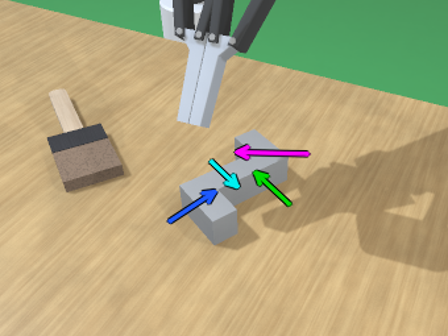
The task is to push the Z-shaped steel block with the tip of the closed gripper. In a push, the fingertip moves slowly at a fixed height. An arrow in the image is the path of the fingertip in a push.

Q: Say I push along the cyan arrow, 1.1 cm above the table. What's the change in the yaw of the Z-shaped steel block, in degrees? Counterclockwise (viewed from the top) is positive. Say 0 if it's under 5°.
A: 0
